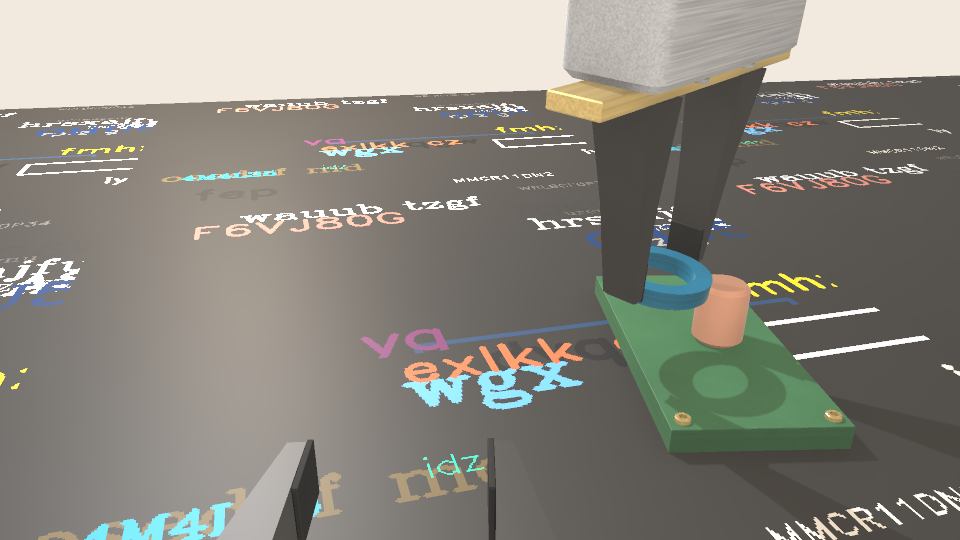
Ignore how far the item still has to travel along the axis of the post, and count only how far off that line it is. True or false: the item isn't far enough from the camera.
True

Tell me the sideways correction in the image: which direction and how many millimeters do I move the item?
Right, 27 mm

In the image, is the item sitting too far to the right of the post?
No

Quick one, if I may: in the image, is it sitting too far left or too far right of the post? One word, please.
left

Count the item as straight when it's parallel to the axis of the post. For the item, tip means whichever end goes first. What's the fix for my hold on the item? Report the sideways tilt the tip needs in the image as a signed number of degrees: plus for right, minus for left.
6°

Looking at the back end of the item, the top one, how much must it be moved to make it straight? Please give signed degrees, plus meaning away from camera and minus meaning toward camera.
+2°

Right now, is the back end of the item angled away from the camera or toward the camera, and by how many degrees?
Toward the camera, 2 degrees

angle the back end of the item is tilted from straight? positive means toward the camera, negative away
+2°
